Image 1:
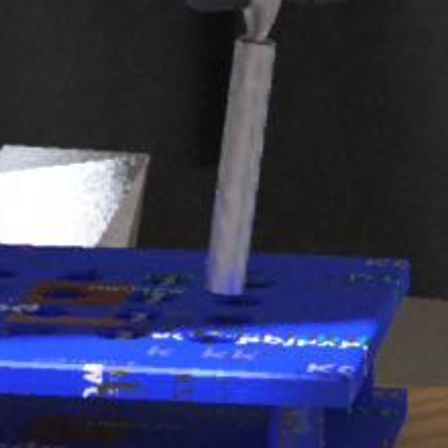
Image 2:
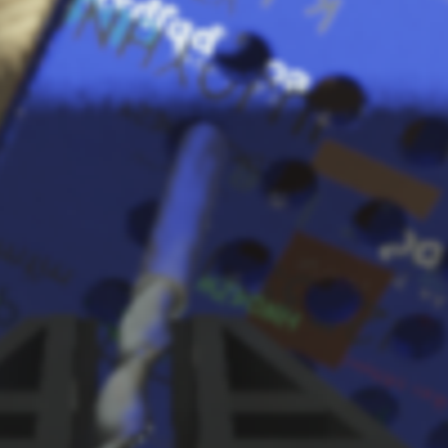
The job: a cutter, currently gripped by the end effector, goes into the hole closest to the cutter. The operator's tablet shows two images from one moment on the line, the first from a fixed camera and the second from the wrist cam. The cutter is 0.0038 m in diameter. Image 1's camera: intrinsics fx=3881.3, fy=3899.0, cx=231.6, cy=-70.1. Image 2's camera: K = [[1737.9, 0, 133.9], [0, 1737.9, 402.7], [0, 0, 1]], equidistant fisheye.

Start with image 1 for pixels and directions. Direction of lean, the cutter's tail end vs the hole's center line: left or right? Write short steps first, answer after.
Leading end at [223, 294]
20 mm back along its center line: [250, 86]
If it were straight, that would be at [225, 85]
The difference has a component of 24.4 px right
At about 10.57 px/mm, that's 24.4 / 10.57 = 2.3 mm
Its tail end leans asin(2.3 / 20) = 7° that way, so its leading end points left
=> right
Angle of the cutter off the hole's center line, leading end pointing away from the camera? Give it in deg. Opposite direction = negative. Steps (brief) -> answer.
If it were straight, the cutter would be seen about 78° from end-on
It's seen about 81° from end-on
Its tail end leans 81 - 78 = 3° farther from the camera, so its leading end points closer to the camera
=> -3
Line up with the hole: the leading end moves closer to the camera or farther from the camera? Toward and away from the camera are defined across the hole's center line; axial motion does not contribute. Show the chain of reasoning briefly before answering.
Image 1: leading end at [223, 294], hole at [225, 318]
Image 2: leading end at [205, 142], hole at [197, 145]
Let g be the gap along the axis, d the offset away from image 1's camera, and s the offset to the right in image 1
s ≈ -0.2 mm
In image 1 it looks 2.2 mm out along the axis: 0.98 g + 0.21 d = 2.2
In image 2 it looks -0.2 mm out along the axis: 0.45 g + 0.86 d - 0.24 s = -0.2
Solving: g = 2.6 mm, d = -1.6 mm
=> farther
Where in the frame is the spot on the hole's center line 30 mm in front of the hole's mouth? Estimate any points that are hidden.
[229, 5]
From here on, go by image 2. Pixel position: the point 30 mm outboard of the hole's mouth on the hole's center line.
[190, 342]
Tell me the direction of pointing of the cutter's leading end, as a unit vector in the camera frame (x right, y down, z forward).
[0.17, -0.57, 0.80]
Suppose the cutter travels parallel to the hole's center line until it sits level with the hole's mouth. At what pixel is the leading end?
[206, 128]
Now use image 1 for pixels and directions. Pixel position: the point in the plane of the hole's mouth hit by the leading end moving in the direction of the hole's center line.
[222, 322]
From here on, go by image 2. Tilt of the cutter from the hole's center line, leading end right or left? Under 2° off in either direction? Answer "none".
right
